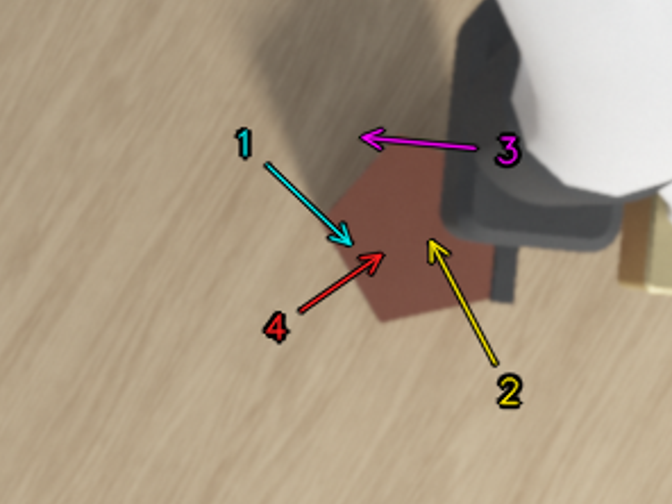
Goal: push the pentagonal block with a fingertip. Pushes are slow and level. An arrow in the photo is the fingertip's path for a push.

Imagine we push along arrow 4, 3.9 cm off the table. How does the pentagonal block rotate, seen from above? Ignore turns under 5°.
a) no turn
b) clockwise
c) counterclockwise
a

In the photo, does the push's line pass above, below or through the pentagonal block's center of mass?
Through it

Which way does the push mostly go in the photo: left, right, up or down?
right
